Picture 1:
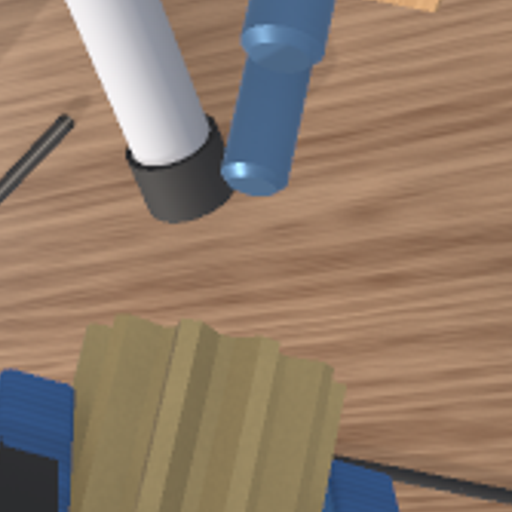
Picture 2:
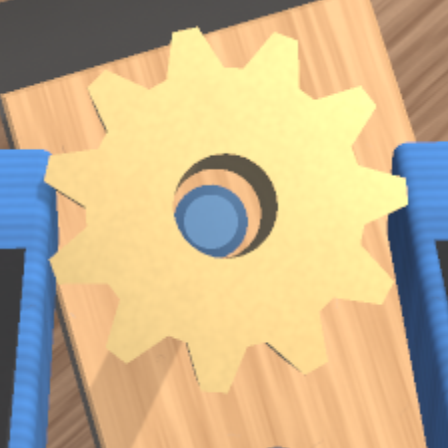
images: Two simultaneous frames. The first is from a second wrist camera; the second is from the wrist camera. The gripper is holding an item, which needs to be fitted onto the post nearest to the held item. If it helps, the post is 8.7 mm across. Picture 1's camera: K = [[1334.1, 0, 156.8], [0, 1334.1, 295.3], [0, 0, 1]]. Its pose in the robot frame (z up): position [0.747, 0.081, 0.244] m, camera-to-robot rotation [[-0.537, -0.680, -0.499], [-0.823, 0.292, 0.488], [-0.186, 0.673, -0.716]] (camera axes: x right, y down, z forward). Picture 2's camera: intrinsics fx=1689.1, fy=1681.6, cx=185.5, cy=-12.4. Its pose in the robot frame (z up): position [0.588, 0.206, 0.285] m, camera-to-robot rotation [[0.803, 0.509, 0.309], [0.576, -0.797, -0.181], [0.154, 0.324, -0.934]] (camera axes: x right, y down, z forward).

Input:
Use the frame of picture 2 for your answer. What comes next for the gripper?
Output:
It's lined up and straight, so push it straight on.

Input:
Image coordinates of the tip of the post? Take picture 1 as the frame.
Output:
(252, 186)

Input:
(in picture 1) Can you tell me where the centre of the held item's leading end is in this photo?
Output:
(214, 360)

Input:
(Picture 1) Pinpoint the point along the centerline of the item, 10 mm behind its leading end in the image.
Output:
(197, 438)

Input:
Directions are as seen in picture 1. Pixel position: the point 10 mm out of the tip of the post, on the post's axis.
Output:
(236, 259)

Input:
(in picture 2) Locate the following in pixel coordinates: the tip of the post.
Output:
(211, 221)

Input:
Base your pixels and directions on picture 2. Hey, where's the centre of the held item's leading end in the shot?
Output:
(215, 214)

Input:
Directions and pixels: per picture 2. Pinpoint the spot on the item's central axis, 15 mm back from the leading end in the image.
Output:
(221, 209)

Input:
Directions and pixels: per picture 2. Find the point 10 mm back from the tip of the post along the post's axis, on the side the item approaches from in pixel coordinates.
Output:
(213, 219)

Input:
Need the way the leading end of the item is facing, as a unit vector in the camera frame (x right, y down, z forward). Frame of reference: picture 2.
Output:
[-0.02, 0.16, 0.99]

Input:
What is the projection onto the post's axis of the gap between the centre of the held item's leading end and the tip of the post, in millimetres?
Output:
23.3

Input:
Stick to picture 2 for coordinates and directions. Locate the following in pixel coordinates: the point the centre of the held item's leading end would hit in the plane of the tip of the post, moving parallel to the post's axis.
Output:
(209, 220)

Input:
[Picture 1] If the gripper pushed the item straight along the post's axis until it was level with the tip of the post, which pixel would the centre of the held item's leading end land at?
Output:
(252, 187)
